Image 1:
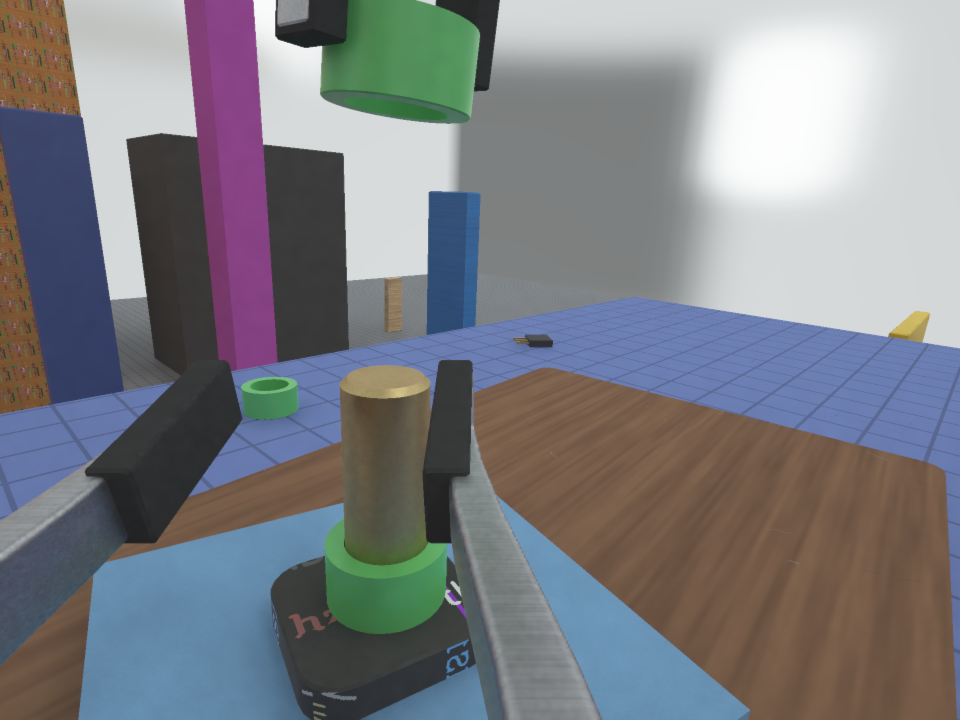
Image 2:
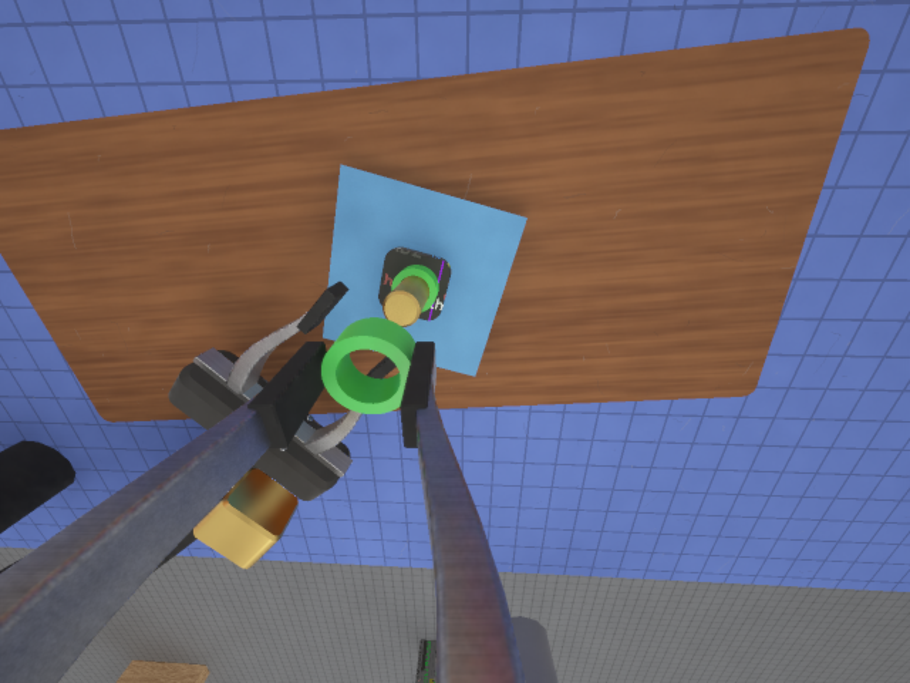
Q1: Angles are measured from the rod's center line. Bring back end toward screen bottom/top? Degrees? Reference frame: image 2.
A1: Toward screen top, 3.5°

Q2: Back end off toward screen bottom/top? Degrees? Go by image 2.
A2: Toward screen bottom, 3.5°

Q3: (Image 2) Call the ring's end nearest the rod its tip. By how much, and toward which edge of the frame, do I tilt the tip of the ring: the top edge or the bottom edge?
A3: 3.5° toward the bottom edge

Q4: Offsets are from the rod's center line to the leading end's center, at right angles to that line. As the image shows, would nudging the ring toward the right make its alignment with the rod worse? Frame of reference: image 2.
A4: Yes

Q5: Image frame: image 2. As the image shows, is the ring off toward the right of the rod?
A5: Yes

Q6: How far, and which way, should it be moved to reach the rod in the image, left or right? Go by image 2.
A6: 3.2 mm left

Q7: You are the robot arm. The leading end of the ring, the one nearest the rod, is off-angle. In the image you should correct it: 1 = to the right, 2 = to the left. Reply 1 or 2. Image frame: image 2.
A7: 1
